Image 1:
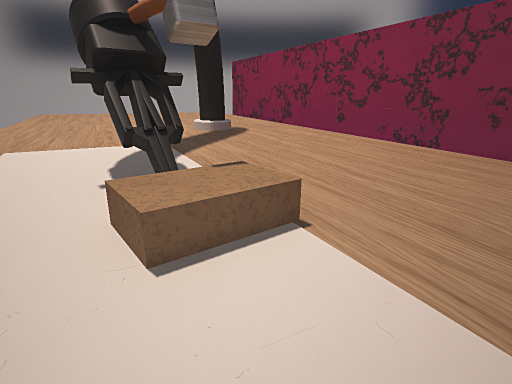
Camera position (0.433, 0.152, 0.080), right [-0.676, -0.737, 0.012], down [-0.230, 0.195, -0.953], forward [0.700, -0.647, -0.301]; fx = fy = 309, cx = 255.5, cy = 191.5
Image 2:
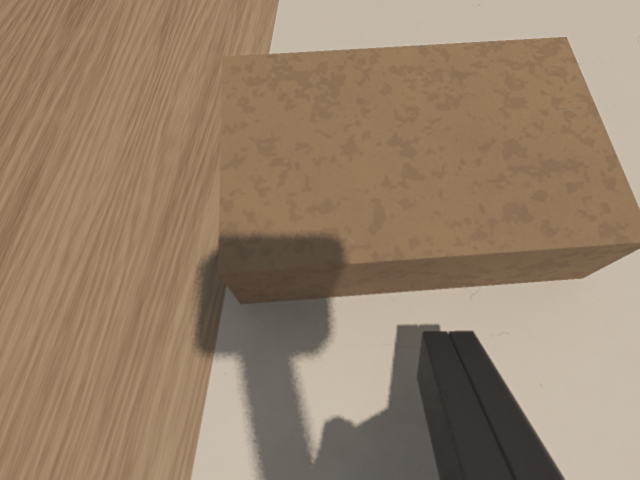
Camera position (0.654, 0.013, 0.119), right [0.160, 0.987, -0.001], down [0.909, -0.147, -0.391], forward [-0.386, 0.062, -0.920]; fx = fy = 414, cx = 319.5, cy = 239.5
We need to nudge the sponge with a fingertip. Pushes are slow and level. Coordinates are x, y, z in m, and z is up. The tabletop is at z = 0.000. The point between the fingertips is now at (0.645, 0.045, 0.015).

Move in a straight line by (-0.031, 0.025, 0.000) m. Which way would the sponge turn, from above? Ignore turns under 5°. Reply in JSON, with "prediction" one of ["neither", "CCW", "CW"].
{"prediction": "CCW"}

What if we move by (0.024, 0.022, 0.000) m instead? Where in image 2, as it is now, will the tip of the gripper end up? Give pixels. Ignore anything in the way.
(567, 449)

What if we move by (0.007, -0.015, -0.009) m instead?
(386, 397)
